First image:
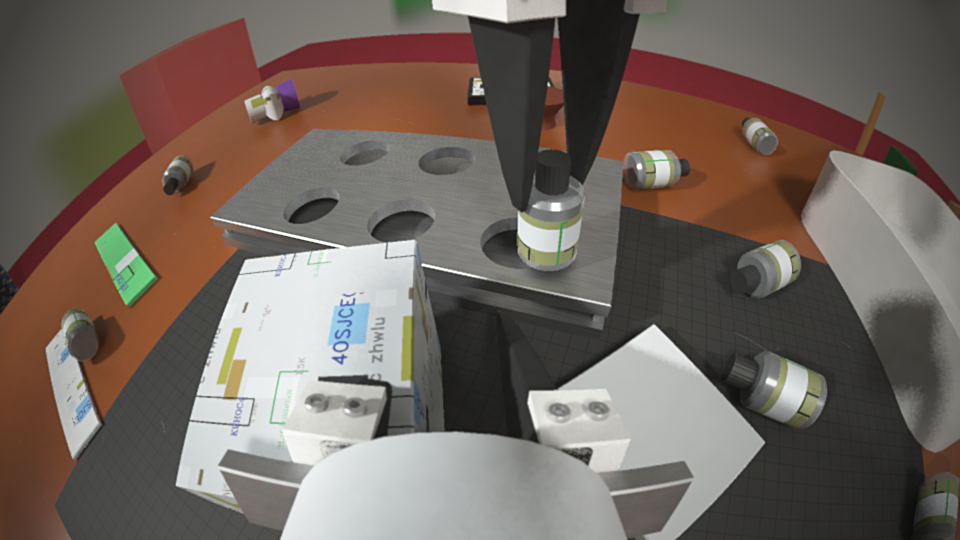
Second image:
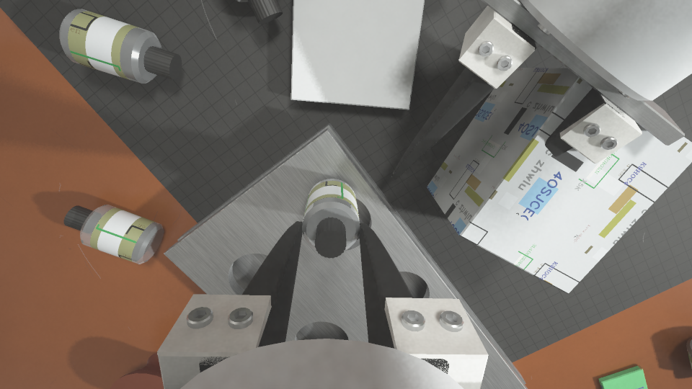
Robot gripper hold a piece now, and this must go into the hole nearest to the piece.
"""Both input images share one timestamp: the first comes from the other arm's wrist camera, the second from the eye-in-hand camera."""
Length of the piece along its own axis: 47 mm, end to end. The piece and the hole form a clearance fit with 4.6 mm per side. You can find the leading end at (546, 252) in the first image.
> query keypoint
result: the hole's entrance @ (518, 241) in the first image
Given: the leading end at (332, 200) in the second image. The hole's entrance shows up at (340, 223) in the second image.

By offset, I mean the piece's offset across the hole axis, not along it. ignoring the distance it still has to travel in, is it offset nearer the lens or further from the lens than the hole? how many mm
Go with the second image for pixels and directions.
nearer the lens, 14 mm
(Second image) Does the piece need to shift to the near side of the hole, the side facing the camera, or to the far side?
far
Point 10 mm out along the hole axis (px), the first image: (519, 224)
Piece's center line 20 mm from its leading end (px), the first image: (549, 216)
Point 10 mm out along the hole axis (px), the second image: (339, 232)
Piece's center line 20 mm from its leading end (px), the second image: (331, 216)
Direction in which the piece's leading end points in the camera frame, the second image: [-0.04, -0.34, 0.94]
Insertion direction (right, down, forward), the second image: [-0.01, -0.34, 0.94]
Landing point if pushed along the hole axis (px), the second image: (332, 199)
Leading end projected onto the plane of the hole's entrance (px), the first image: (546, 255)
